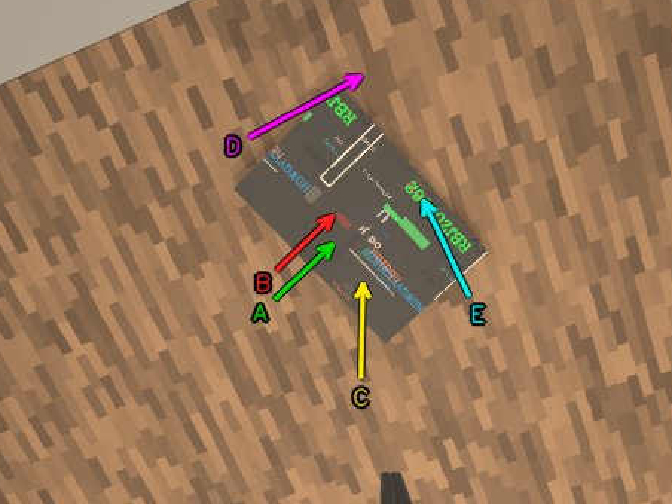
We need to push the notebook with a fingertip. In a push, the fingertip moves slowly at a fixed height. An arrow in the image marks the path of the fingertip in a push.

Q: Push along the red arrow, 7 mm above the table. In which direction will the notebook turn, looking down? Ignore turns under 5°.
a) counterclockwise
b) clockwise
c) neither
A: b
